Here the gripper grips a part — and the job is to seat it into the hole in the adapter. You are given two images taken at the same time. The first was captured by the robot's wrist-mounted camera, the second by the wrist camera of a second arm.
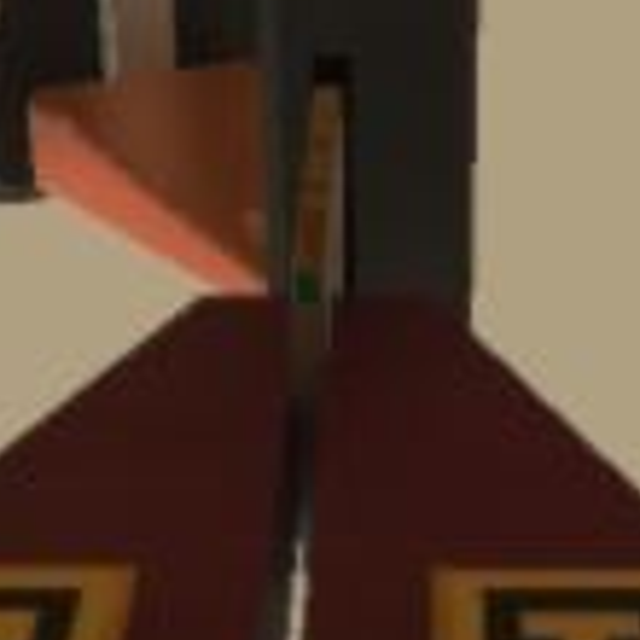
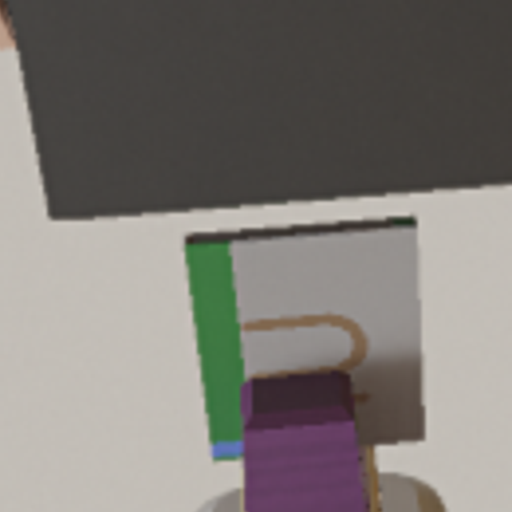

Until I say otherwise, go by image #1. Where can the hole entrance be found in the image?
(334, 196)
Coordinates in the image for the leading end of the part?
(330, 225)
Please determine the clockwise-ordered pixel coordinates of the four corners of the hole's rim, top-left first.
(311, 56), (351, 56), (355, 326), (318, 326)
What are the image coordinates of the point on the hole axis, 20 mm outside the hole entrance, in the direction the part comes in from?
(323, 303)
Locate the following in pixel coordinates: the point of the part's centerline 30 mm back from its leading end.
(312, 412)
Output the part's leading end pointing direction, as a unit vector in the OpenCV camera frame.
[0.00, -0.48, 0.88]
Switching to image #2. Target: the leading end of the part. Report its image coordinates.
(301, 229)
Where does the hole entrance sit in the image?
(291, 176)
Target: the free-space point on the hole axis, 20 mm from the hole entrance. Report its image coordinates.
(304, 322)
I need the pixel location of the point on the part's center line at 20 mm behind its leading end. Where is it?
(313, 369)
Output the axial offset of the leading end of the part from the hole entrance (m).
0.0071 m
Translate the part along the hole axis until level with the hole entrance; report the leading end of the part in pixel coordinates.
(296, 176)
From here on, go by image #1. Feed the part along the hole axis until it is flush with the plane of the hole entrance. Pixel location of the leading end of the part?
(334, 190)
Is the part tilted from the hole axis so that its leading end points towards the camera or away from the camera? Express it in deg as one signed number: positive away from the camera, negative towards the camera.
0
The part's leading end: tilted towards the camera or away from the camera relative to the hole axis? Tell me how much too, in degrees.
0°
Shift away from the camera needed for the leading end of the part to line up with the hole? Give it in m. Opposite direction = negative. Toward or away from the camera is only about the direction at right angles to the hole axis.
+0.0005
